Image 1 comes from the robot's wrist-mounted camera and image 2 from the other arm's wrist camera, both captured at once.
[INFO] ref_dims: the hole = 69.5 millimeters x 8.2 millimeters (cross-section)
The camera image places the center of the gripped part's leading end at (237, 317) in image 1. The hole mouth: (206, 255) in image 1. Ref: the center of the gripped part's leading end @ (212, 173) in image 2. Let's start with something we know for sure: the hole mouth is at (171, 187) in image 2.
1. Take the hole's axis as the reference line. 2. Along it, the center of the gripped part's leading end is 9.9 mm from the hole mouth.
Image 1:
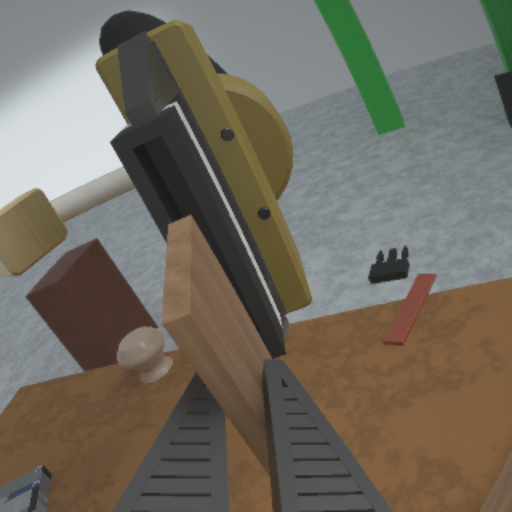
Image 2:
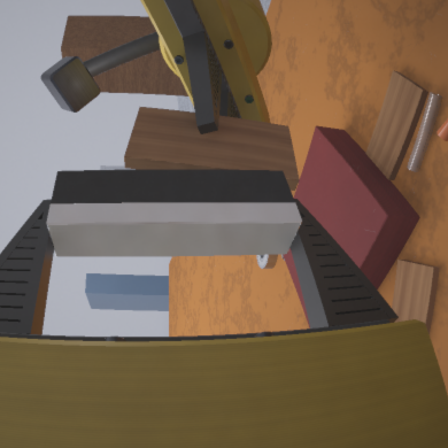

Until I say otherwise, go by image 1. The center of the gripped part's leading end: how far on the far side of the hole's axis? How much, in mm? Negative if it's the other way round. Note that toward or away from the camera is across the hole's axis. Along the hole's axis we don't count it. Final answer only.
14
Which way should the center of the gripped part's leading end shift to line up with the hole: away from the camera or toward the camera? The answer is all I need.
toward
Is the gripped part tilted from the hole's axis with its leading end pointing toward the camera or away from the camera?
toward
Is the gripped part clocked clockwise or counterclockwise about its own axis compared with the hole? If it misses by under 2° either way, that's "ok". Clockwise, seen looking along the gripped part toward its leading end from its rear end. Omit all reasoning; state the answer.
ok
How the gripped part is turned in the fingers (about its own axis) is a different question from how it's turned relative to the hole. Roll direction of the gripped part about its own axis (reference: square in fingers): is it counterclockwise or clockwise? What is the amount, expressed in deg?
counterclockwise, 27°
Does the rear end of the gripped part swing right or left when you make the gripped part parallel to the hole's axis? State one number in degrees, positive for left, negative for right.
3
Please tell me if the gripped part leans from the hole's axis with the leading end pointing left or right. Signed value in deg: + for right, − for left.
-3
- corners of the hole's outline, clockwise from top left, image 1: (132, 149), (161, 134), (268, 348), (242, 356)
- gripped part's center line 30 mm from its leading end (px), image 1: (245, 403)
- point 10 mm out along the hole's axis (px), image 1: (205, 270)
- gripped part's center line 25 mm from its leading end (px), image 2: (213, 134)
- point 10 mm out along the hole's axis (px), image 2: (169, 168)
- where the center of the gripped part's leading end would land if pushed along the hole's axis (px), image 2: (216, 191)
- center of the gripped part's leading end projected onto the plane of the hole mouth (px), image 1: (237, 300)
